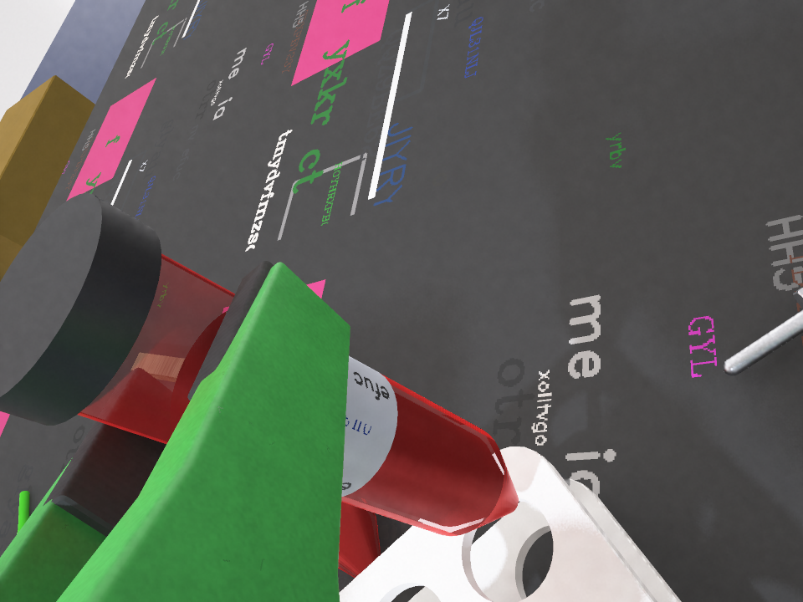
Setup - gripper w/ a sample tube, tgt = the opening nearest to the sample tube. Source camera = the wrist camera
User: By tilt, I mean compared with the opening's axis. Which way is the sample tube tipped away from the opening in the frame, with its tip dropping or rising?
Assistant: rising

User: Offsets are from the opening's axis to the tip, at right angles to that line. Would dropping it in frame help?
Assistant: Yes

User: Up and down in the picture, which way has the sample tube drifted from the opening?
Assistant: Up

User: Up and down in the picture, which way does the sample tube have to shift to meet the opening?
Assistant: Down
